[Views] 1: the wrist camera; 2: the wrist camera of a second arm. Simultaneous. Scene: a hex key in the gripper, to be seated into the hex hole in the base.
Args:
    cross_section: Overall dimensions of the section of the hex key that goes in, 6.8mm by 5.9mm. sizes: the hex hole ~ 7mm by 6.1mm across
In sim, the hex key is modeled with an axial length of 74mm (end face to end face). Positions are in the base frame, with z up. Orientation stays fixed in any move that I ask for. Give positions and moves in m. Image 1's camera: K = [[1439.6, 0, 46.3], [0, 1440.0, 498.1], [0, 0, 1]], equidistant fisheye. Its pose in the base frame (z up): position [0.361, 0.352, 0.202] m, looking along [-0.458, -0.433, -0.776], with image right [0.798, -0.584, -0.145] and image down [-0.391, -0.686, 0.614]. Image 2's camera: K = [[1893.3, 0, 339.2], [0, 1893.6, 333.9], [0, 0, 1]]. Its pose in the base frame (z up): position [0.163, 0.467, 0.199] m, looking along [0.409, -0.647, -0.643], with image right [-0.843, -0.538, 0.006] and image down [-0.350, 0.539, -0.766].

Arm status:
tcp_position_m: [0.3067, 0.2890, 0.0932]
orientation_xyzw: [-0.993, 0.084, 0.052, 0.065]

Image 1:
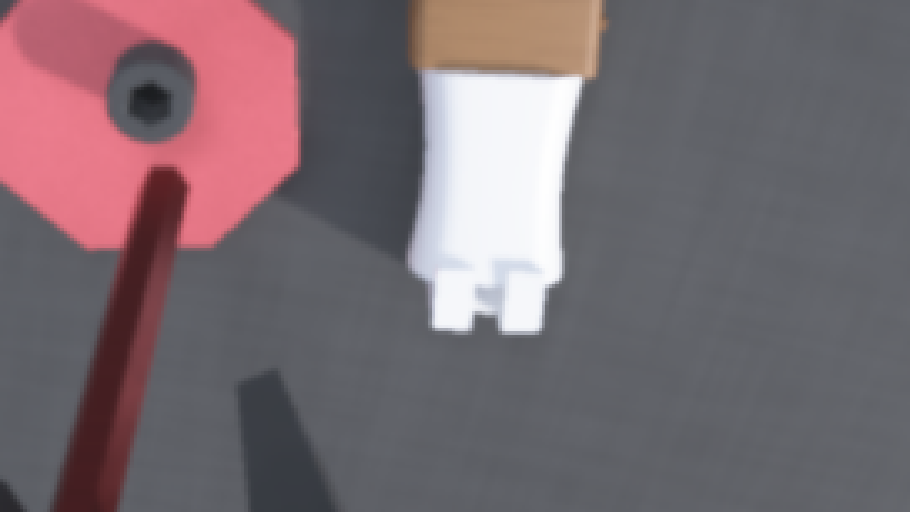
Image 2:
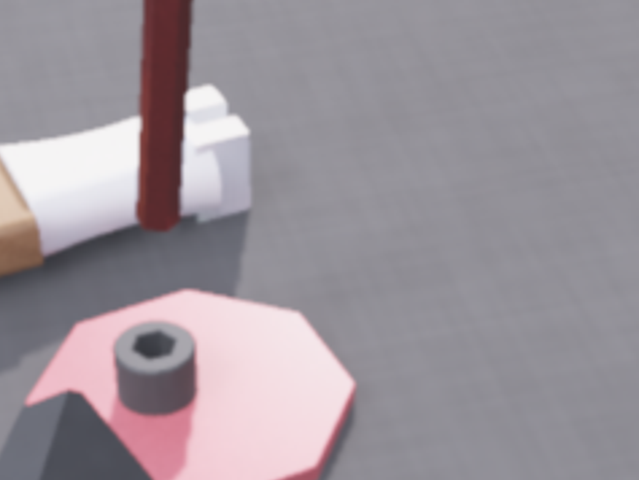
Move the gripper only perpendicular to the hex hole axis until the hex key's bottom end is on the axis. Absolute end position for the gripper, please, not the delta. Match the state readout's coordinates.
[0.3053, 0.2936, 0.0932]
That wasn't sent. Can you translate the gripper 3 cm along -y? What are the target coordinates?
[0.3067, 0.2590, 0.0932]
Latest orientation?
[-0.993, 0.084, 0.052, 0.065]
